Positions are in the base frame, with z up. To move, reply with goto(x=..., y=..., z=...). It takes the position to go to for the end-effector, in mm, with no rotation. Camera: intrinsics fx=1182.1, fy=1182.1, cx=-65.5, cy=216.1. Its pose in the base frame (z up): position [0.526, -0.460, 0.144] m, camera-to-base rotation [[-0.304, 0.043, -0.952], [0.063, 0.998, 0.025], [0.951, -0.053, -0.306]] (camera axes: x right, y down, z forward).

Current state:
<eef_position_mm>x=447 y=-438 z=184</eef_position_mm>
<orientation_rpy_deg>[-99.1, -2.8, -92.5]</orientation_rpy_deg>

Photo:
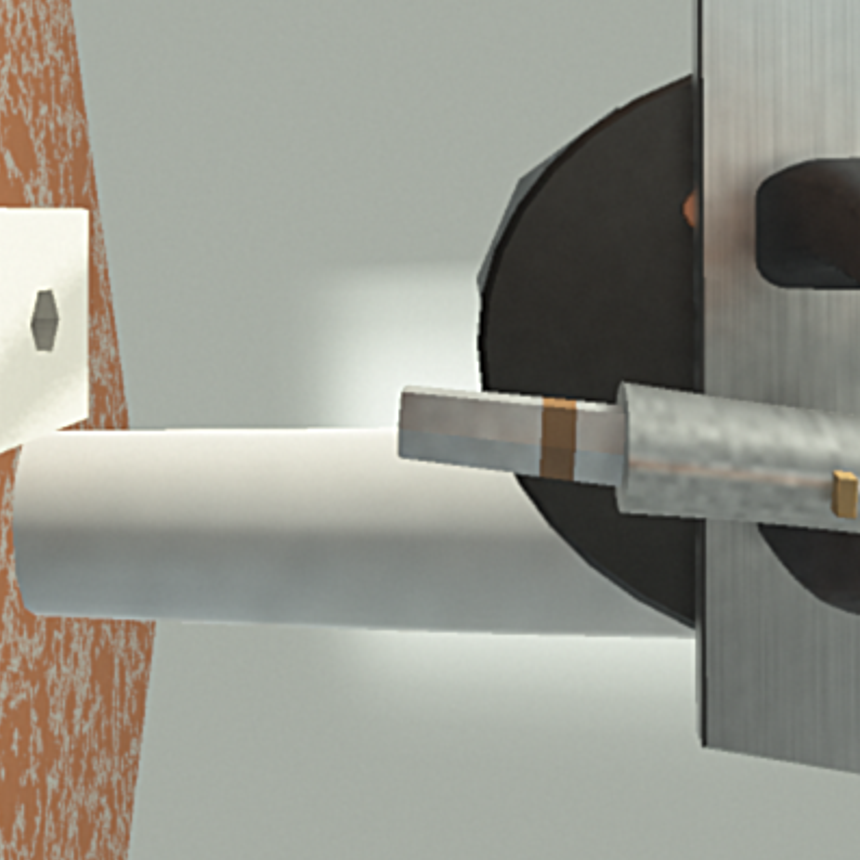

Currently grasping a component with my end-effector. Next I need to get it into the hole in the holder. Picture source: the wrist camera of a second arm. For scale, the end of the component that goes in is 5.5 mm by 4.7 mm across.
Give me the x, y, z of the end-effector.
x=447 y=-438 z=184
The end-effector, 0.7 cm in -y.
goto(x=447, y=-445, z=184)
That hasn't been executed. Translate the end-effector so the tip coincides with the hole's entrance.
goto(x=443, y=-445, z=158)
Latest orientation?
[-99.1, -2.8, -92.5]
